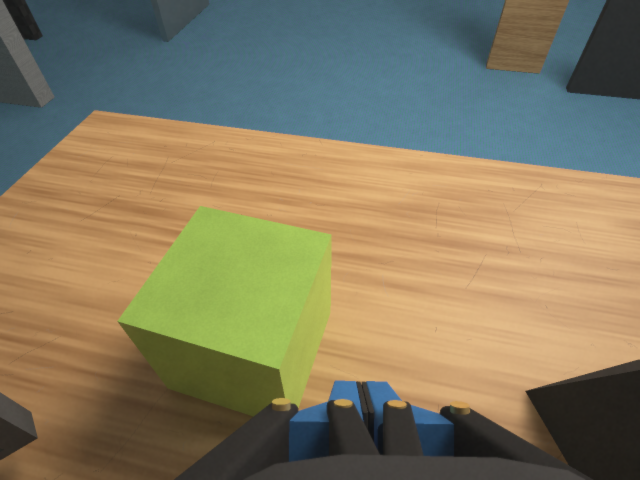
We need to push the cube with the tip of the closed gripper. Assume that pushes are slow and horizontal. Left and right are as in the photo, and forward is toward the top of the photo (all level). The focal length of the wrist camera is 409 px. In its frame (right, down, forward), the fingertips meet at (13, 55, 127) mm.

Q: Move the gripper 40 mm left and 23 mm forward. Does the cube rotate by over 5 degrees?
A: Yes.

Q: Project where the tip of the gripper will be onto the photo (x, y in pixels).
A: (242, 348)

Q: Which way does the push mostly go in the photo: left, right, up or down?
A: left

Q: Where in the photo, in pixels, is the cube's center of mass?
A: (245, 315)

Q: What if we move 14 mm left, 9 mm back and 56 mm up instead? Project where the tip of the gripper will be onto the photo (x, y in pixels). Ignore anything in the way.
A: (308, 365)

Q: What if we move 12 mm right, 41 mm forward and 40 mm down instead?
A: (376, 351)

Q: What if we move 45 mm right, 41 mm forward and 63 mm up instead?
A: (539, 172)

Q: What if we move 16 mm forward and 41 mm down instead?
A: (351, 409)

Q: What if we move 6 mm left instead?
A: (341, 416)

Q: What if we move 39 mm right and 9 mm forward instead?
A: (477, 386)

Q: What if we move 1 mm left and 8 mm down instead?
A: (354, 424)
